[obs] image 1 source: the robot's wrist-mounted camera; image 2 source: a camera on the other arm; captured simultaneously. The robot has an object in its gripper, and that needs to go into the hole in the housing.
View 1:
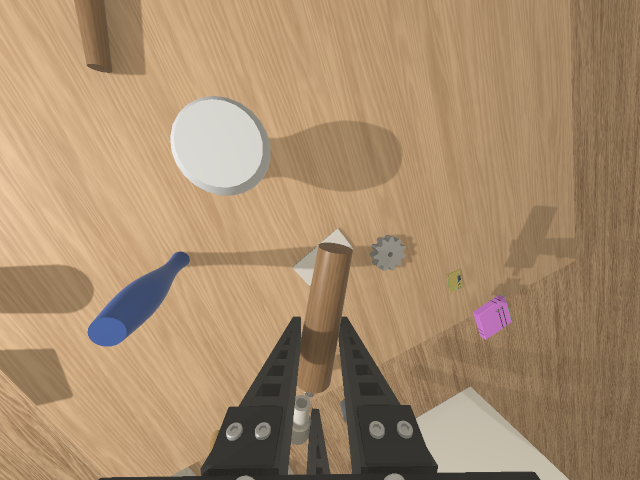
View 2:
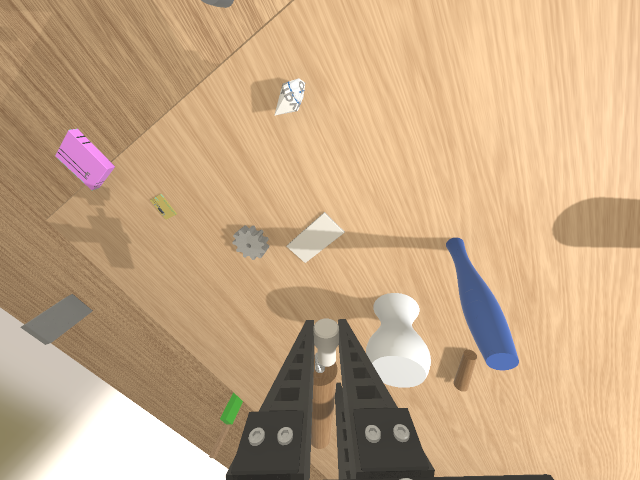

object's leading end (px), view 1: (309, 393)
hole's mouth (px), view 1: (301, 402)
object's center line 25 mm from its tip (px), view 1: (315, 358)
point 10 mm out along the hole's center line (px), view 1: (303, 388)
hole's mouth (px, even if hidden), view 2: (326, 358)
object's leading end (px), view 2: (320, 355)
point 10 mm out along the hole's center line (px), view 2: (327, 369)
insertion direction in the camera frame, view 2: [-0.02, -0.88, -0.47]
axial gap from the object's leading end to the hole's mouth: 3 mm
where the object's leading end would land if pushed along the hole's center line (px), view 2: (319, 352)
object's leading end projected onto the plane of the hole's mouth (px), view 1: (309, 397)

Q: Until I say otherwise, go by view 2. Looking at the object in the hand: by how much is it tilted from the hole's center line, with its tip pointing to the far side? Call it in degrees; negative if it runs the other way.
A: 0

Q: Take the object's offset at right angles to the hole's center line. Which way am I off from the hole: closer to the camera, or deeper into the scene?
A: Deeper into the scene.

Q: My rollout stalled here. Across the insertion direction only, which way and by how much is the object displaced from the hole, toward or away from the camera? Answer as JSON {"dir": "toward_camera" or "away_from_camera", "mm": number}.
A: {"dir": "away_from_camera", "mm": 4}

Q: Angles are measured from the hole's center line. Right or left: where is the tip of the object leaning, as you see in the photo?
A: right

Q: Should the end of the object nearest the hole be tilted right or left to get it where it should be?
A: left
